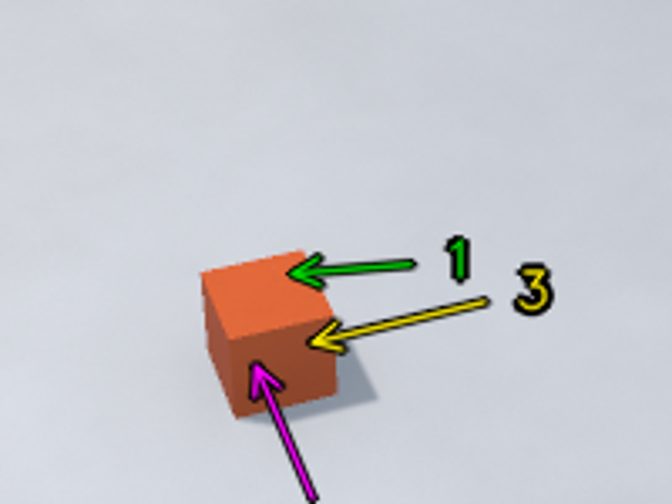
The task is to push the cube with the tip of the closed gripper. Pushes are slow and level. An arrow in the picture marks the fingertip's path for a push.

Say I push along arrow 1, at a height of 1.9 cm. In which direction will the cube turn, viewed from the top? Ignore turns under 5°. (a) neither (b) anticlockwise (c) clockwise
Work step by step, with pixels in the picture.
The push goes from (411, 264) to (292, 273).
In the picture, it goes mostly left.
The center of mass is at (269, 333). Projected to the push's height, it's at (267, 310).
The push's line passes above the center of mass.
Pushing left, above the center of mass, turns it counterclockwise.
Answer: b
